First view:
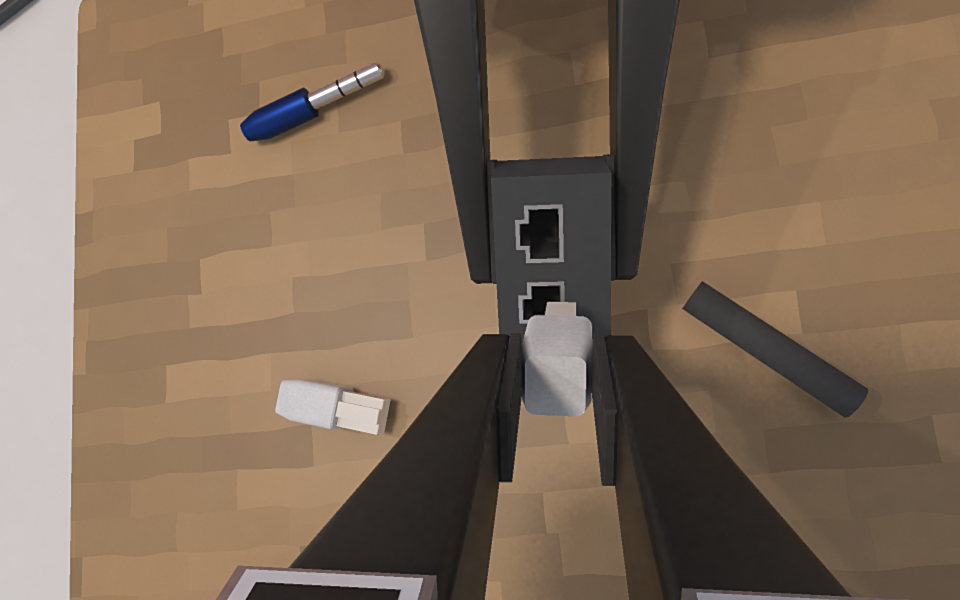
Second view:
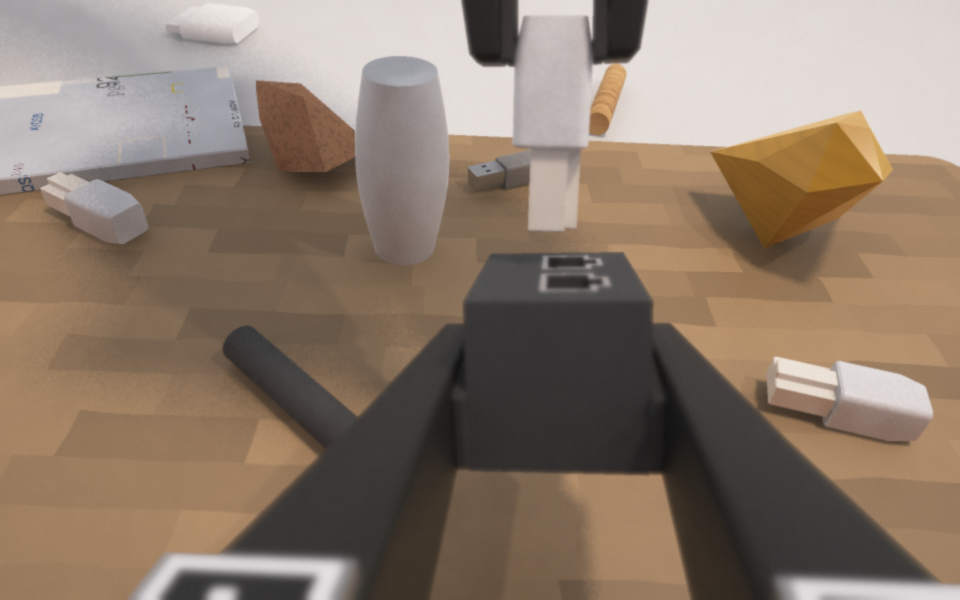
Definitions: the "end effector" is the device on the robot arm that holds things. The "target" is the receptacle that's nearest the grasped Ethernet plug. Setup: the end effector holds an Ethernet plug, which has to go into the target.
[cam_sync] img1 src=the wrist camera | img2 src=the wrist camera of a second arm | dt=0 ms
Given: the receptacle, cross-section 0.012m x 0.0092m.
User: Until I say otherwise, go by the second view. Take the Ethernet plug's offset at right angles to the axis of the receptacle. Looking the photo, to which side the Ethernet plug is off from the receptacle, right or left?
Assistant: Left
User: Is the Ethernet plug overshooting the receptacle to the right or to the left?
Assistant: left
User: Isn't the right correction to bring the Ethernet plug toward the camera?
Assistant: Yes
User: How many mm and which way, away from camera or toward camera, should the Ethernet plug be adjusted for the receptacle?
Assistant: 1.6 mm toward the camera.
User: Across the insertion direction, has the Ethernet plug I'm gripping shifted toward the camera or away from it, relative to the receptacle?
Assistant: It has shifted away from the camera.
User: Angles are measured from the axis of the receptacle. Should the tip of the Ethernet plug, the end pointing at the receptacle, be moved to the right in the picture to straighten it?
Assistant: Yes
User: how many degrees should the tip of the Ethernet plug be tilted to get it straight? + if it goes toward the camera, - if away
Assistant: +5°
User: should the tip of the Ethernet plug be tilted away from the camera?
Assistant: no
